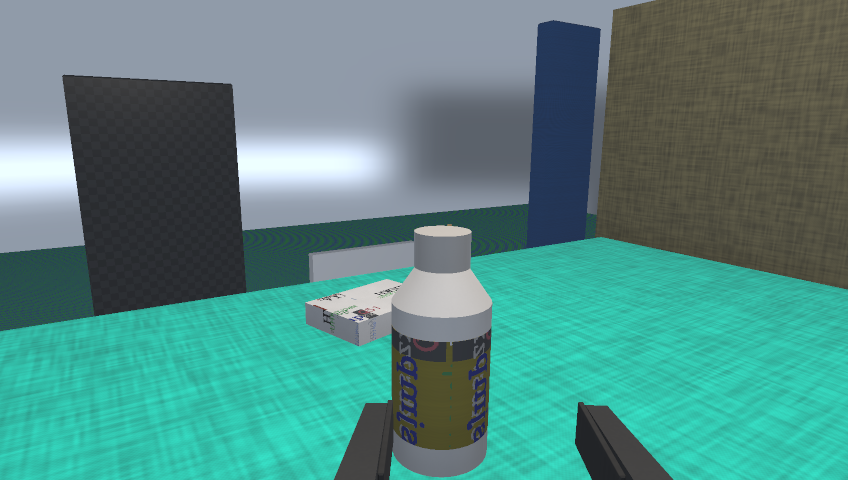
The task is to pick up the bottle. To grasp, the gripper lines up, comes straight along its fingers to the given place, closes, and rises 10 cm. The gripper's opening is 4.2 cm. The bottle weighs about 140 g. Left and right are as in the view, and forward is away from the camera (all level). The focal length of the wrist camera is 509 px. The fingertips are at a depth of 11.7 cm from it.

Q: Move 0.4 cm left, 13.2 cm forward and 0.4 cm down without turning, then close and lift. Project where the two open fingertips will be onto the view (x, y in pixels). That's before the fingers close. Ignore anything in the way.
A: [400, 276] and [486, 277]

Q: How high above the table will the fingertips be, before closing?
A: 9.6 cm

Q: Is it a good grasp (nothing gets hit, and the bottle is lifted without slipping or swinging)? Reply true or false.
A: false
